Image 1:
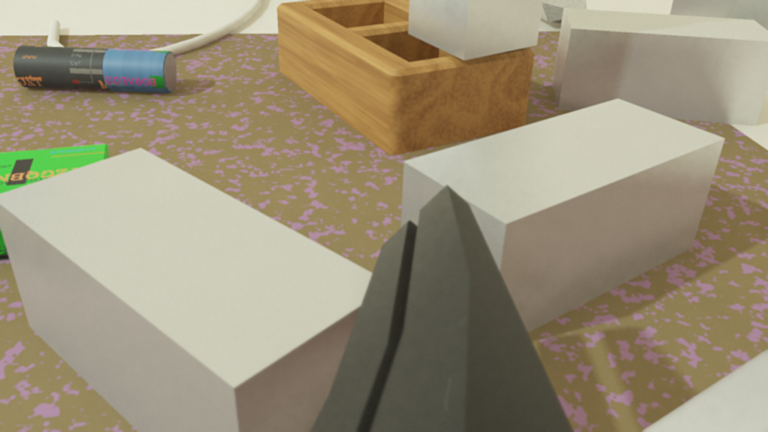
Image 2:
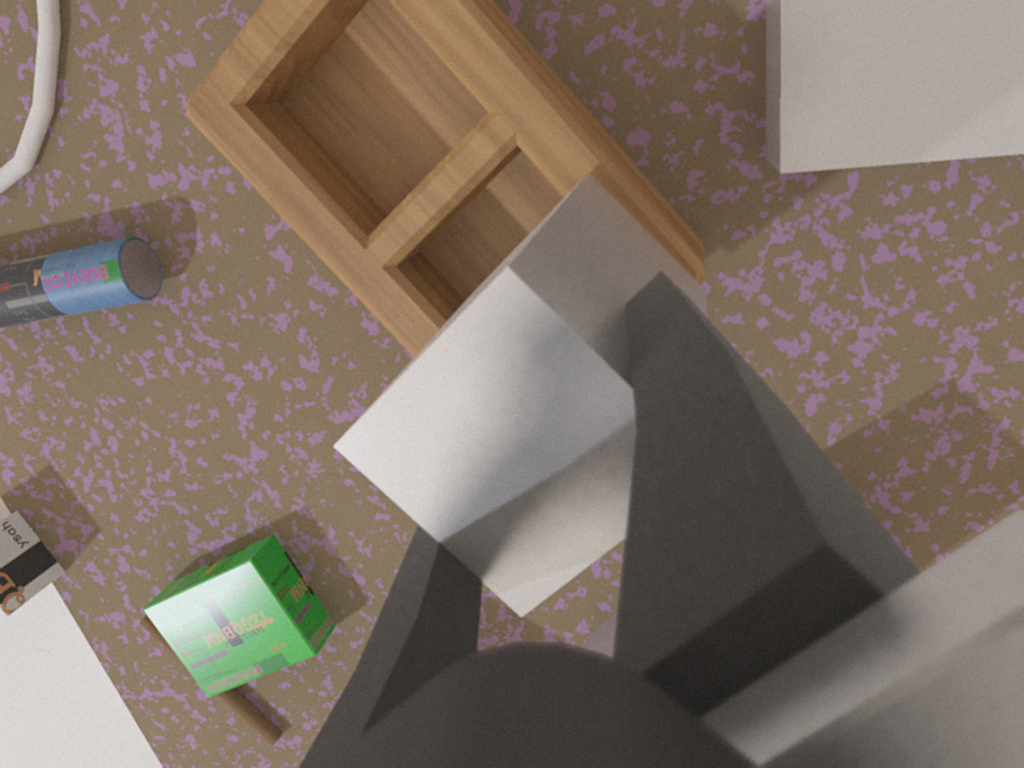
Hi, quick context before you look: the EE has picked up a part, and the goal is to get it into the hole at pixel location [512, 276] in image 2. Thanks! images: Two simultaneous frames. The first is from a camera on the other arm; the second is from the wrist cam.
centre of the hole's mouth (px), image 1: [427, 39]
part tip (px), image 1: [471, 39]
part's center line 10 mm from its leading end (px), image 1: [473, 13]
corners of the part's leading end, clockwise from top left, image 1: [408, 33], [477, 21], [536, 45], [464, 60]
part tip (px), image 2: [589, 288]
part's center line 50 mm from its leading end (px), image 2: [554, 366]
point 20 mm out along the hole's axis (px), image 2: [493, 296]
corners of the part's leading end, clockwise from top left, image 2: [588, 172], [706, 290], [589, 394], [478, 286]
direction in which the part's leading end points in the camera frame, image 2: [0.20, -0.37, 0.91]
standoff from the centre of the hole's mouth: 2.2 mm
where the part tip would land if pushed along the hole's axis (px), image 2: [590, 286]
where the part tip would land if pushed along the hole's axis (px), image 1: [471, 44]
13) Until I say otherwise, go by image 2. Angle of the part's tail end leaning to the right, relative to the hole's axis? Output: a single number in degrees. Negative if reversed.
0
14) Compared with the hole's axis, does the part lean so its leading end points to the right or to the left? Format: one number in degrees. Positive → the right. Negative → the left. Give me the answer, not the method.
0
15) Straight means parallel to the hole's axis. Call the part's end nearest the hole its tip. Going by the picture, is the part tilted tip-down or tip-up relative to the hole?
tip-up
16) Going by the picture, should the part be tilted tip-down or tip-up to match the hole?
tip-down
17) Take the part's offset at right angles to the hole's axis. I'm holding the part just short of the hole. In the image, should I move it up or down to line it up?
up
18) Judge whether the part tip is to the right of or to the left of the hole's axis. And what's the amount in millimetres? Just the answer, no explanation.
right, 17.9 mm
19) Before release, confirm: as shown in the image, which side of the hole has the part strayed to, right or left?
Right
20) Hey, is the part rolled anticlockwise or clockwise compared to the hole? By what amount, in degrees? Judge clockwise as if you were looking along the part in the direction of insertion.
anticlockwise, 3°
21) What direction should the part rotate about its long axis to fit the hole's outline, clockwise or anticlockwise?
clockwise
